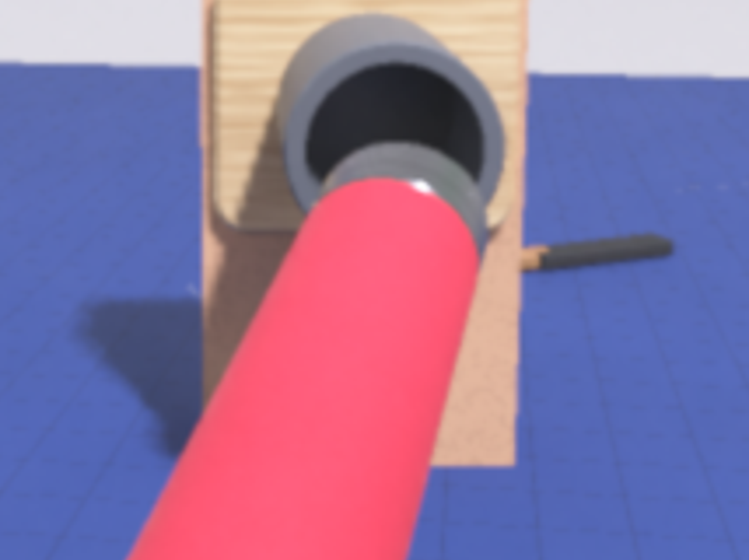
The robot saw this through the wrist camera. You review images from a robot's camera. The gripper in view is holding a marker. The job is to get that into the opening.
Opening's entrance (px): (394, 151)
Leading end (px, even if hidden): (403, 219)
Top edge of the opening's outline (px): (396, 61)
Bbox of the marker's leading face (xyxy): [329, 149, 479, 287]
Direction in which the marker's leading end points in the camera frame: [0.25, -0.37, 0.89]
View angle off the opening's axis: 12 deg
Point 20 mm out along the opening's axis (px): (413, 186)
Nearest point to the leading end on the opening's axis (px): (424, 207)

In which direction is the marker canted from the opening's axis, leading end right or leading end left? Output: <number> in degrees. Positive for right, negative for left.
15

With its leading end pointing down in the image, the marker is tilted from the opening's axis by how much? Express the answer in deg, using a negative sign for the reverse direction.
-12

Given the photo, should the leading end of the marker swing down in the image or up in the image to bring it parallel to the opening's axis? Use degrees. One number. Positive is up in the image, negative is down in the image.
-12

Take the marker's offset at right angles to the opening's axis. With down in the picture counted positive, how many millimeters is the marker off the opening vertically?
1.2 mm

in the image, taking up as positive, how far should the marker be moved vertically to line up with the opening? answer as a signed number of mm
+1.2 mm
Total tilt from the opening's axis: 19 deg
